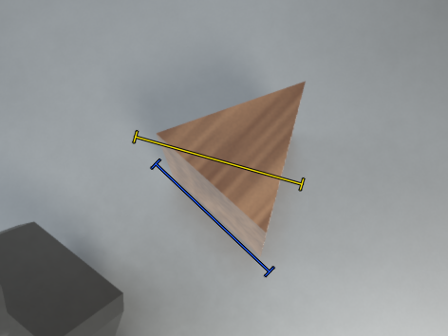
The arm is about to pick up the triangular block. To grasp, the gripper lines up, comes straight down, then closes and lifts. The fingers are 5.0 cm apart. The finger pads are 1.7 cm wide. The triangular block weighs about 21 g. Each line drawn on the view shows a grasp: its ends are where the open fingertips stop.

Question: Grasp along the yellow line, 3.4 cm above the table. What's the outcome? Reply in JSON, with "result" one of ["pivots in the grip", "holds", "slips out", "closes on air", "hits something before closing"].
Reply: {"result": "holds"}
